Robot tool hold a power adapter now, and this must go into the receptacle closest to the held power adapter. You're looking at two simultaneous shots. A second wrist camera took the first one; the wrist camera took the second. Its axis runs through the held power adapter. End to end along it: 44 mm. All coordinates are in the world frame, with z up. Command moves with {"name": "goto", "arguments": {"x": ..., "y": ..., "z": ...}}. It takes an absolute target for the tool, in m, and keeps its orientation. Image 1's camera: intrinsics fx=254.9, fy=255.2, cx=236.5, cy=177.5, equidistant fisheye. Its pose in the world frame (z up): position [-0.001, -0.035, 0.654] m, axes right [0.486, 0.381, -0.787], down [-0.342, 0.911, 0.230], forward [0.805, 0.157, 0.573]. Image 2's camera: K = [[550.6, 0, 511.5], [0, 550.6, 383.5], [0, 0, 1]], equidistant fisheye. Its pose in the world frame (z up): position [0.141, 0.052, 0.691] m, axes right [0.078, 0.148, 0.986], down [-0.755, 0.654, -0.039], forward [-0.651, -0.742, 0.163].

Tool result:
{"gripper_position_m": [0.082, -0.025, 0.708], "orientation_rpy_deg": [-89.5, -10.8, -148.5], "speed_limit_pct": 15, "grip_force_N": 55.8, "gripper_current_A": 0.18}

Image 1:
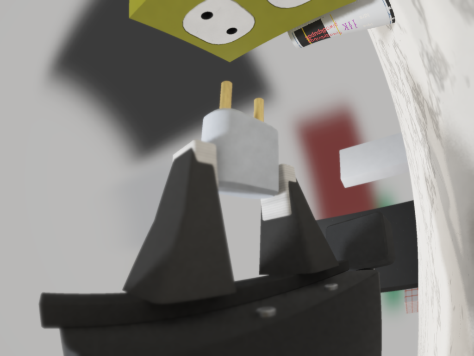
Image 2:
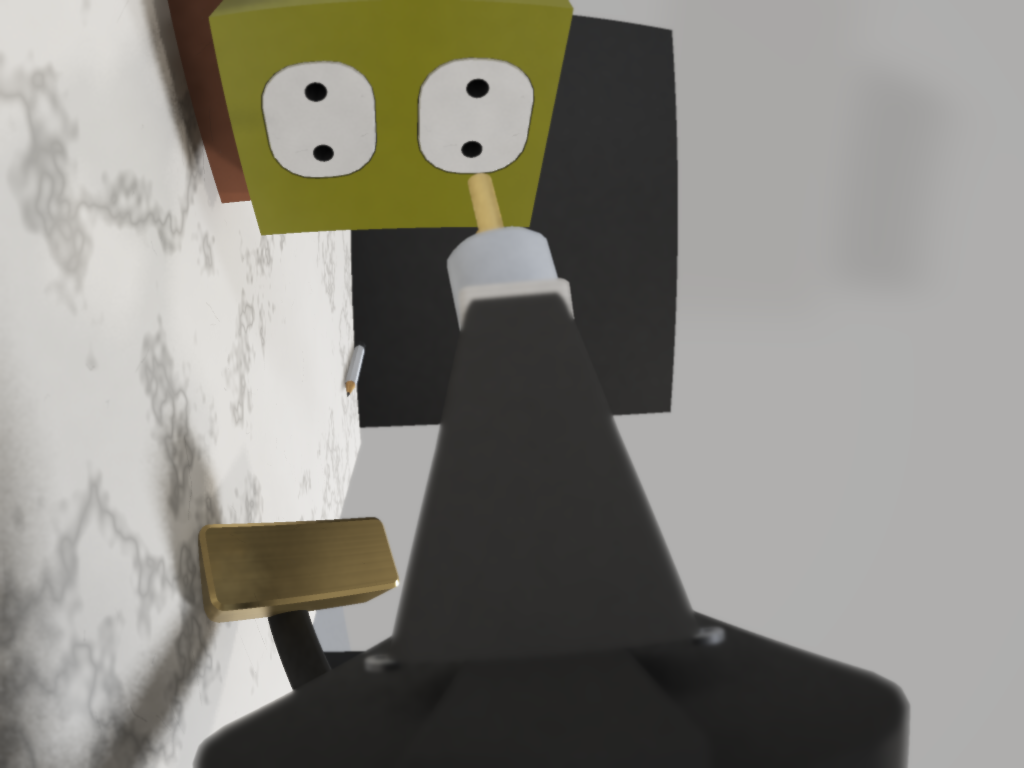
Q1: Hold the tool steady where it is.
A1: {"name": "goto", "arguments": {"x": 0.082, "y": -0.025, "z": 0.708}}
